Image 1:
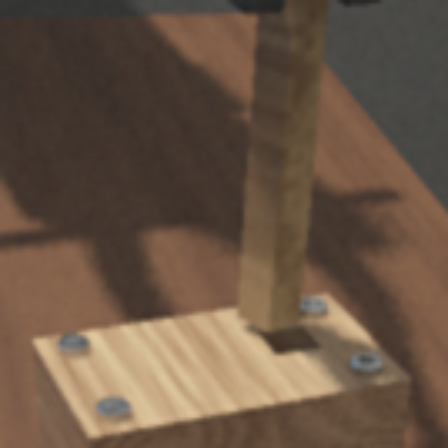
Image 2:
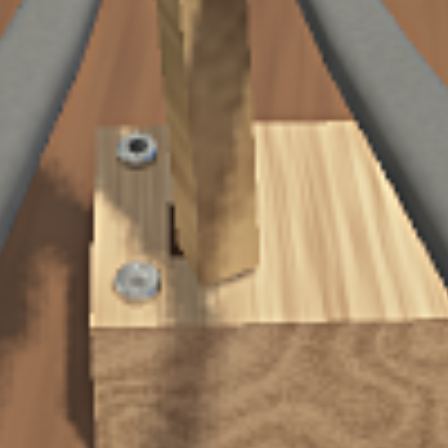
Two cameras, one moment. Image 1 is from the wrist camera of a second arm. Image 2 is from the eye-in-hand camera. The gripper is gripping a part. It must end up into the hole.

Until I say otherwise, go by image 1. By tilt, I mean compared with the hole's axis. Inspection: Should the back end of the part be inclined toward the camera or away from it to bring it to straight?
The back end should be inclined 2° toward the camera.

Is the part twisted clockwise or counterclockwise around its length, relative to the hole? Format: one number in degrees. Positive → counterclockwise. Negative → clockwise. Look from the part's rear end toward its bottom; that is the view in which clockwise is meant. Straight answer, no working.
+21

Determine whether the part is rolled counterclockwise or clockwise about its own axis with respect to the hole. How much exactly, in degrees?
counterclockwise, 21 deg

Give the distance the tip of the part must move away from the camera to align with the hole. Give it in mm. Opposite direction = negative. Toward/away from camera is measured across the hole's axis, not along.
-4.2

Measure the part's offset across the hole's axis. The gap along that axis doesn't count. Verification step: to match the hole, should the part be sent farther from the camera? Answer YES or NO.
NO

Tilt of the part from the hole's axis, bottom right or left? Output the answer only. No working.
left

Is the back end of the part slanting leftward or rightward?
It slants rightward.

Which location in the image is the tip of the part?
[268, 319]

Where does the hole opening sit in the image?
[289, 340]

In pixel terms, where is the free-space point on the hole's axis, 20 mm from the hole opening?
[294, 231]

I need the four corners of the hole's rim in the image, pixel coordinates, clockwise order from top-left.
[256, 333], [302, 325], [323, 348], [275, 356]

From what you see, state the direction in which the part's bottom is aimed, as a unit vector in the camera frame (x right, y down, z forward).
[-0.09, 0.83, 0.55]

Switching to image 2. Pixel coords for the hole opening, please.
[202, 229]

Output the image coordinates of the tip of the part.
[218, 253]

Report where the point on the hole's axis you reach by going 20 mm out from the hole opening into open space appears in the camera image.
[201, 102]

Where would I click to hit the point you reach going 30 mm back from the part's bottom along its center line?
[204, 56]

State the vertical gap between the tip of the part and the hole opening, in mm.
1.6 mm

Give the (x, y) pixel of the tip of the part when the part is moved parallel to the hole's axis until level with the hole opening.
[218, 263]

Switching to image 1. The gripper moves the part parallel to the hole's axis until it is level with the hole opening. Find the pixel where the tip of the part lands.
[268, 328]

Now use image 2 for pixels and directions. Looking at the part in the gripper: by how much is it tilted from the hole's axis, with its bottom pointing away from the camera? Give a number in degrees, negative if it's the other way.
+1

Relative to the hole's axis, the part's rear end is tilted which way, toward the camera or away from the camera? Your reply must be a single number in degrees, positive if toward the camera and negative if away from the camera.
+1
